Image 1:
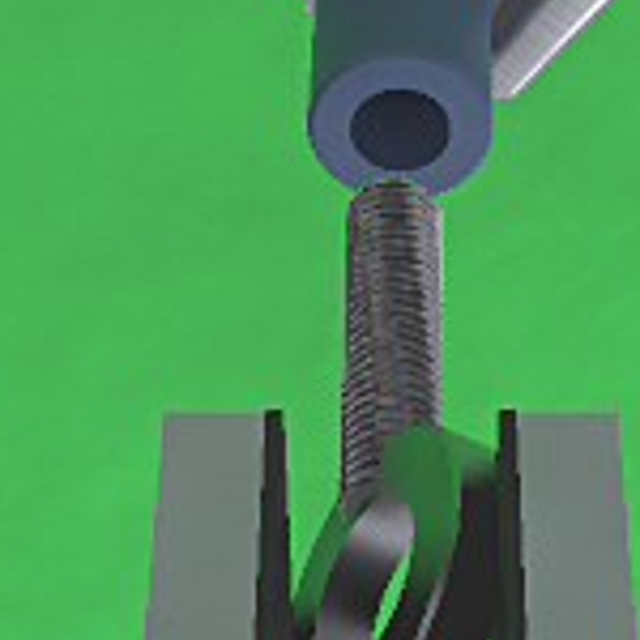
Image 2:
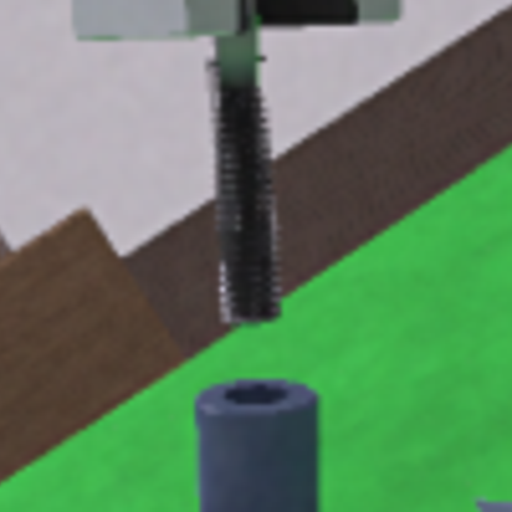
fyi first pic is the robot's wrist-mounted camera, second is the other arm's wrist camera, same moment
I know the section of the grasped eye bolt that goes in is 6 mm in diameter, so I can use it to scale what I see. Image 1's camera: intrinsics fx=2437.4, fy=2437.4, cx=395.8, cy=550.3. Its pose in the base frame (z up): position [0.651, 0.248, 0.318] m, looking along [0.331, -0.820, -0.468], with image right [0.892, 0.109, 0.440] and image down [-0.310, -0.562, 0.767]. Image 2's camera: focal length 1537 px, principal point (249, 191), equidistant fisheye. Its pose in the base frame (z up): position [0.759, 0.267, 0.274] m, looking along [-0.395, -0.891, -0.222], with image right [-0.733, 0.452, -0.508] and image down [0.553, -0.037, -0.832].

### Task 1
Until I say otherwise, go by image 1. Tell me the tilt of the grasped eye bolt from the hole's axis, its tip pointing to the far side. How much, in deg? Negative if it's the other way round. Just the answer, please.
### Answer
-3
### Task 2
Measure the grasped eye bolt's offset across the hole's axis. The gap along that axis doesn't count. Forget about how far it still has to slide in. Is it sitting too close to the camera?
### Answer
No
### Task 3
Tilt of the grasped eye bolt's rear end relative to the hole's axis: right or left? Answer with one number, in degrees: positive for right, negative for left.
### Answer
1
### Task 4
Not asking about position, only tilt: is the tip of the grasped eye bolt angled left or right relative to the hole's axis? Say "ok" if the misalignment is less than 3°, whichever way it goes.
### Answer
ok
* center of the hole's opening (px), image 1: (400, 130)
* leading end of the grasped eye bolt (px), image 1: (393, 212)
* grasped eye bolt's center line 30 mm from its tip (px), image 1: (391, 580)
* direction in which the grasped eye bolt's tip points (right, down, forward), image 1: [0.00, -0.75, 0.66]
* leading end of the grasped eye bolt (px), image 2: (252, 318)
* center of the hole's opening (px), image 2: (256, 394)
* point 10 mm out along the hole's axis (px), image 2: (254, 293)
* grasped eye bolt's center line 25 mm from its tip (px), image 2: (235, 56)
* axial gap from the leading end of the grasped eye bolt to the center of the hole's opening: 7.3 mm
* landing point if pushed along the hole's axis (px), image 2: (254, 391)
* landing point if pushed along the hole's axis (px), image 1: (394, 142)
